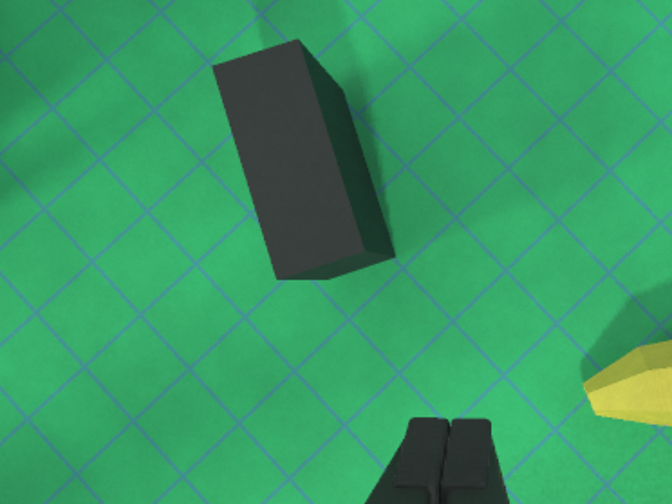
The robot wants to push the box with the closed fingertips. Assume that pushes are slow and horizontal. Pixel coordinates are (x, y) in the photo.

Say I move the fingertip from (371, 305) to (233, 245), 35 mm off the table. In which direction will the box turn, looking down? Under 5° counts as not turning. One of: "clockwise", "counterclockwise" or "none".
clockwise
